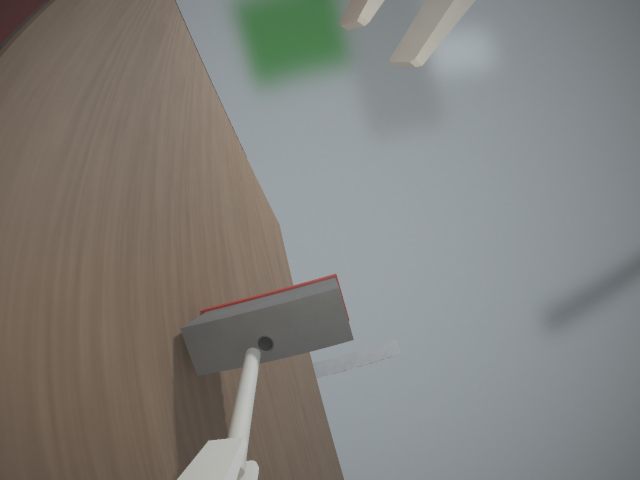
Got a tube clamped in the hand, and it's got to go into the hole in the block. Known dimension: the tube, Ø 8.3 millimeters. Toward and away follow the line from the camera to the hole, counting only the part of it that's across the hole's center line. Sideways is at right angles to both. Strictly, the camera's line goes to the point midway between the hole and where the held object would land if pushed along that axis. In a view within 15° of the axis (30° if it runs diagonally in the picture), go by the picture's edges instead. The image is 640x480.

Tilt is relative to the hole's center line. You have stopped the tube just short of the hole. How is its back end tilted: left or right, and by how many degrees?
Right, 11°
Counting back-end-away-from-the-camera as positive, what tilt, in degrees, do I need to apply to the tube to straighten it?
-10 degrees
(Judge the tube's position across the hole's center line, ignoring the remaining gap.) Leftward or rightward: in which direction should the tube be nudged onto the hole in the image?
Rightward
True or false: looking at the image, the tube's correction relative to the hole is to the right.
True
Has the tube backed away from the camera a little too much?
Yes
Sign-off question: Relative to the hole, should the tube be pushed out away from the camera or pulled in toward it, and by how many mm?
In toward the camera, 4.8 mm
